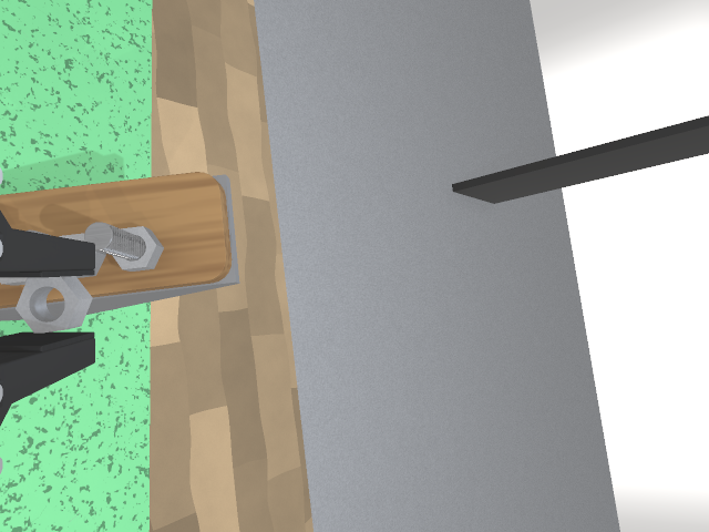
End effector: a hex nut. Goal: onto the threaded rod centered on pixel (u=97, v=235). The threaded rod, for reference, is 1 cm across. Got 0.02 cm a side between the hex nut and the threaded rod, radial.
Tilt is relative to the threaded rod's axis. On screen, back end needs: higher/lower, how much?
Higher, 6.5°
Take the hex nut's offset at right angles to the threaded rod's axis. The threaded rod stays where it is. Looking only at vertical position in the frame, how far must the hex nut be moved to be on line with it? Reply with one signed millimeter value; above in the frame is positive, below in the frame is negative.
+23 mm
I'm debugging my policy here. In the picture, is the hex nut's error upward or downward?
Downward
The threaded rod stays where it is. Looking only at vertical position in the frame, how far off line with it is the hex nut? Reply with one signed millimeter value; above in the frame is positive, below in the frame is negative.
-23 mm
